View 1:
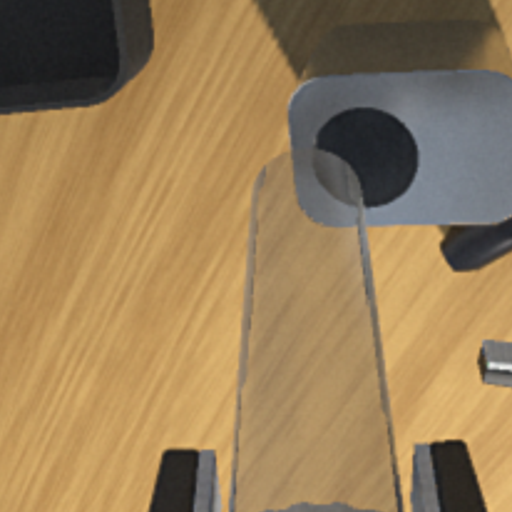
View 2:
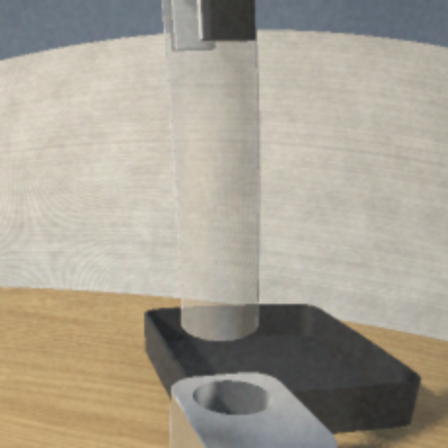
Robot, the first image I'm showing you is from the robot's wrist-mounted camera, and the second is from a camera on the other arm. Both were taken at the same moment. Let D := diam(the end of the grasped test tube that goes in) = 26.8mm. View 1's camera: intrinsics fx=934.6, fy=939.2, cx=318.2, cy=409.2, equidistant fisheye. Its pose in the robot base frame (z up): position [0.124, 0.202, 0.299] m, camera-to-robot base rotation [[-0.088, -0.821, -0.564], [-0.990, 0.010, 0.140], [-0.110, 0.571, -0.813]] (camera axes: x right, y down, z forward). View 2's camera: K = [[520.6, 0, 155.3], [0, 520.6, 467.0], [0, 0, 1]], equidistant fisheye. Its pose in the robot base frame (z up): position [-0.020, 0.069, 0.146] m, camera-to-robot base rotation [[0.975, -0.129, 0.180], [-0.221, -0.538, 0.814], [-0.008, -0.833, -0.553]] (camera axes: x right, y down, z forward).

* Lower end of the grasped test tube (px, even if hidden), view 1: (306, 196)
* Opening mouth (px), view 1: (365, 158)
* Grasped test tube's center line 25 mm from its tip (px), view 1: (308, 247)
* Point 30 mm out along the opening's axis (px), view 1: (356, 201)
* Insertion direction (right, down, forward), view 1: [0.11, -0.57, 0.81]
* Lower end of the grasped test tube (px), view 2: (220, 325)
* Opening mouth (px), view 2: (232, 396)
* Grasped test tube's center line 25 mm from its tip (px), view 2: (219, 259)
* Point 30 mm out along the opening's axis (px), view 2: (237, 314)
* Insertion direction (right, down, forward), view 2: [0.01, 0.83, 0.55]
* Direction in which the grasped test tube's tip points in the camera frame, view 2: [0.07, 0.74, 0.67]
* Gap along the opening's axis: 22 mm
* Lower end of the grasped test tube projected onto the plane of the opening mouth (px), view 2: (217, 382)
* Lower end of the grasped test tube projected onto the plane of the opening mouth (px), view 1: (316, 165)

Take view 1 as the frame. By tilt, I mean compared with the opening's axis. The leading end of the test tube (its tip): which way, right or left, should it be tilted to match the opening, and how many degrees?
Right, 9°

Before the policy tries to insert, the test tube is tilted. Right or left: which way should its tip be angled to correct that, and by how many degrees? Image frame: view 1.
Right, 9 degrees

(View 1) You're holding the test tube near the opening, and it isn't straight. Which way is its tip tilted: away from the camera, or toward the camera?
toward

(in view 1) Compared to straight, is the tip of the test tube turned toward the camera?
Yes

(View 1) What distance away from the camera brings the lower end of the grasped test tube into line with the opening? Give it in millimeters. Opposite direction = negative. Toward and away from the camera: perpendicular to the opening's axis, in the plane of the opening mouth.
-5

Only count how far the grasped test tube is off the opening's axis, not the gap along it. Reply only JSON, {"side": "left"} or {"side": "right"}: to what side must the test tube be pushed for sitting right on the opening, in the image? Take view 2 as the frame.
{"side": "right"}

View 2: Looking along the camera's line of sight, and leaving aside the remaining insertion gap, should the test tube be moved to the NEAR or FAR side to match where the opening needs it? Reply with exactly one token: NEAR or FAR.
NEAR

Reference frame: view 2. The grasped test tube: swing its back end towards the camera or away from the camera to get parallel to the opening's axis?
Away
